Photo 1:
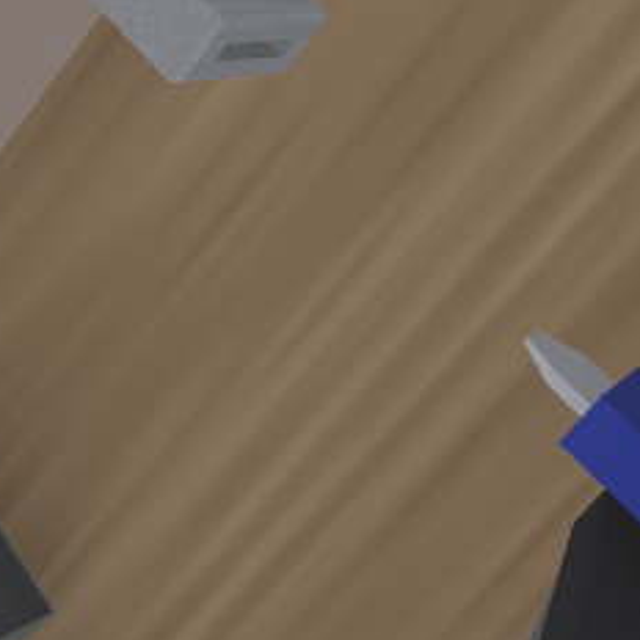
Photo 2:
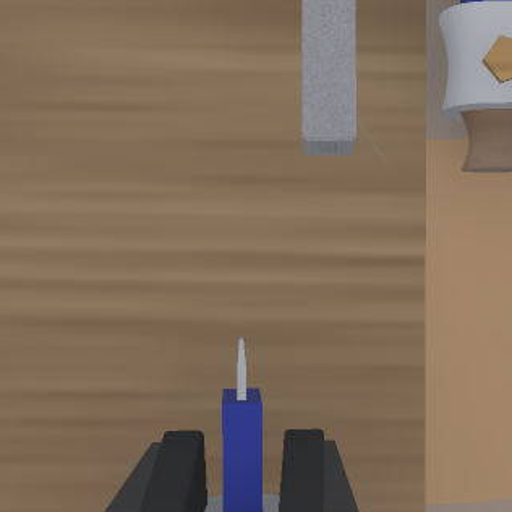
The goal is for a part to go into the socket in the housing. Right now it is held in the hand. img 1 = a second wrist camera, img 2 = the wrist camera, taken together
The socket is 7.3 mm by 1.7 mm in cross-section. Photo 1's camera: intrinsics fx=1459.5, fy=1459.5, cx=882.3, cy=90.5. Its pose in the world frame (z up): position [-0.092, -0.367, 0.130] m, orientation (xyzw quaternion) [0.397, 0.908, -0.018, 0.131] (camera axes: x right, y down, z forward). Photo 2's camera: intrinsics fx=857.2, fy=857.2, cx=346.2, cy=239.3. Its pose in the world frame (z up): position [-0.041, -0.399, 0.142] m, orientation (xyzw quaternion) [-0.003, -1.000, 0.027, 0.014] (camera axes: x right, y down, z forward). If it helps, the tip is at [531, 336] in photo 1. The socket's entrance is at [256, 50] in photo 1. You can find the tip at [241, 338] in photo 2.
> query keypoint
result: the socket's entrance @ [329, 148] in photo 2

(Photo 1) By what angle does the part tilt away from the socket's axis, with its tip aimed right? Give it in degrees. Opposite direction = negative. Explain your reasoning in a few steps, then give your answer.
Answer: Tip at [531, 336]
10 mm back along its center line: [616, 416]
If it were straight, that would be at [612, 419]
The difference has a component of 4.4 px right
At about 12.25 px/mm, that's 4.4 / 12.25 = 0.4 mm
Its back end leans asin(0.4 / 10) = 2° that way, so its tip points left
Final answer: -2
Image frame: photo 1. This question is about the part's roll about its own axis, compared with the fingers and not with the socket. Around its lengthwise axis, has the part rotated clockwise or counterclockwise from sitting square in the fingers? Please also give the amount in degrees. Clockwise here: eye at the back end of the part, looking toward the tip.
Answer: 6° clockwise
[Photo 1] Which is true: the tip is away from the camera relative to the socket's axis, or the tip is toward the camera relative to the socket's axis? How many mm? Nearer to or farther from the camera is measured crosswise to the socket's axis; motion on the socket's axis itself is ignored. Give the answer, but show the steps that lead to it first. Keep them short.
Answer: Photo 1: tip at [531, 336], socket at [256, 50]
Photo 2: tip at [241, 338], socket at [329, 148]
Let g be the gap along the axis, d the offset away from photo 1's camera, and s the offset to the right in photo 1
s ≈ 0.0 mm
In photo 1 it looks 32.5 mm out along the axis: 0.9 g + 0.43 d = 32.5
In photo 2 it looks -12.8 mm across the axis (right is positive): -0.5 d + 0.87 s = -12.8
Solving: g = 23.9 mm, d = 25.6 mm
Final answer: 25.6 mm away
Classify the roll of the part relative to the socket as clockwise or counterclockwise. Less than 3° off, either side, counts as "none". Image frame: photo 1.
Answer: Clockwise
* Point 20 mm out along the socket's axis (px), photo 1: [446, 246]
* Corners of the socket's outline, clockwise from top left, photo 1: [227, 43], [295, 39], [282, 56], [213, 61]
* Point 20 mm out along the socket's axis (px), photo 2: [329, 316]
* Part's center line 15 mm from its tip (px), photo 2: [241, 442]
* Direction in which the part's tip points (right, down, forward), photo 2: [-0.01, -1.00, -0.02]
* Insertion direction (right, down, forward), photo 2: [-0.01, -1.00, 0.05]
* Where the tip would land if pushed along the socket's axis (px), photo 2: [241, 173]
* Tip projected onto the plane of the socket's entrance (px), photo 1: [345, 143]
